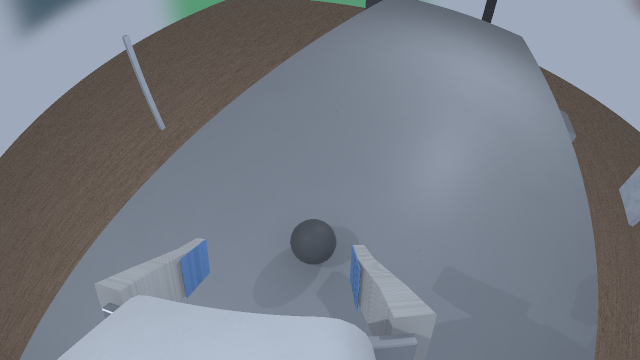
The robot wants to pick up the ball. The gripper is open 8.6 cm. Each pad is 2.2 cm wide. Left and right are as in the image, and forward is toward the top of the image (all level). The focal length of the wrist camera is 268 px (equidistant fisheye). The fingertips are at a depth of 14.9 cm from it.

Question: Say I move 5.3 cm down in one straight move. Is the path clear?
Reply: Yes
